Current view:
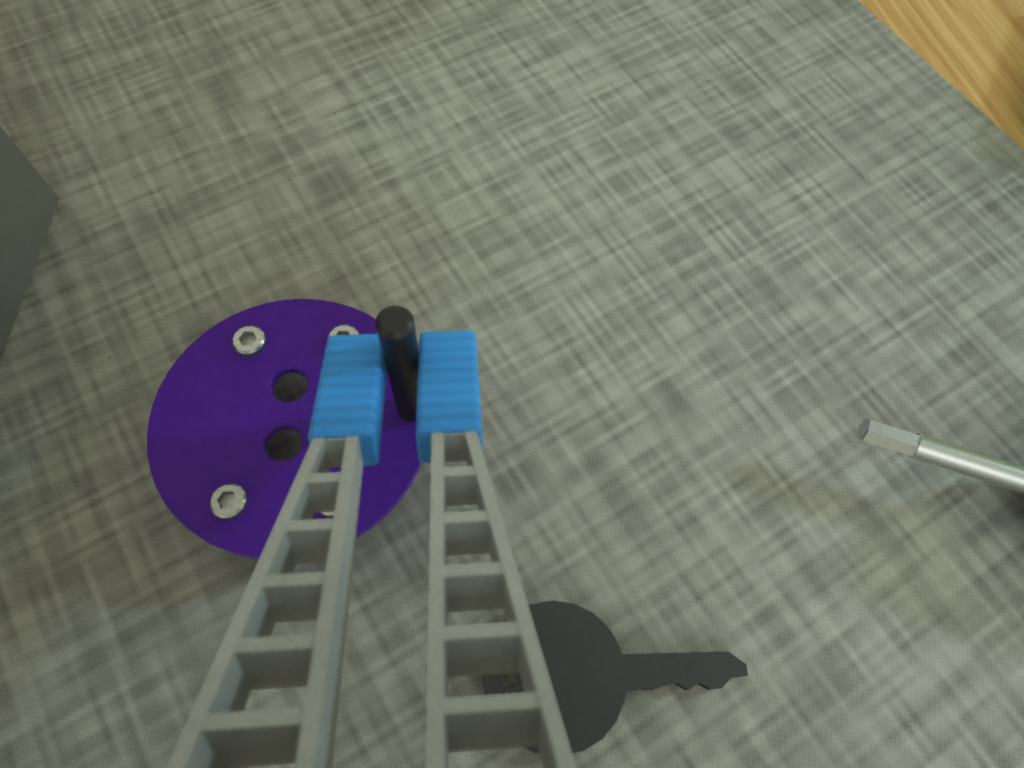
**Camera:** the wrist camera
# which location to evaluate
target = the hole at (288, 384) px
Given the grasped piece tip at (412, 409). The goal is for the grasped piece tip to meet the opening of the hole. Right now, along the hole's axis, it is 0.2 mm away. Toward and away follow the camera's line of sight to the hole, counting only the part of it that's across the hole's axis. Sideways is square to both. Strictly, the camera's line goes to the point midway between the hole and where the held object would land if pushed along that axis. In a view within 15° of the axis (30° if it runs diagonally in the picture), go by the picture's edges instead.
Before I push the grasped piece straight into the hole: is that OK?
No. Shift the grasped piece 19.7 mm left and 14.4 mm farther from the camera. Then slide it straight in.

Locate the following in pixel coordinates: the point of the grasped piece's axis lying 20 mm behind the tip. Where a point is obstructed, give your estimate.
(402, 363)

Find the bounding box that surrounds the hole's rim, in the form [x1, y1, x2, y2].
[270, 368, 306, 400]

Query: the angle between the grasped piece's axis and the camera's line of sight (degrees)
23

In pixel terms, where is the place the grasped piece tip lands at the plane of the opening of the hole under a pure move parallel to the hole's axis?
(412, 409)
